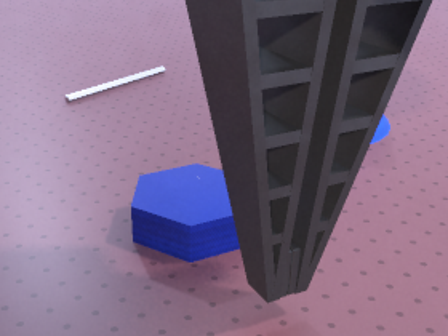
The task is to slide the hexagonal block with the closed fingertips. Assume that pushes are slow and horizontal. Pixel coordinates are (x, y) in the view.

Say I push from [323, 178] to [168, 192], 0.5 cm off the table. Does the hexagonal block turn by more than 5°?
Yes.
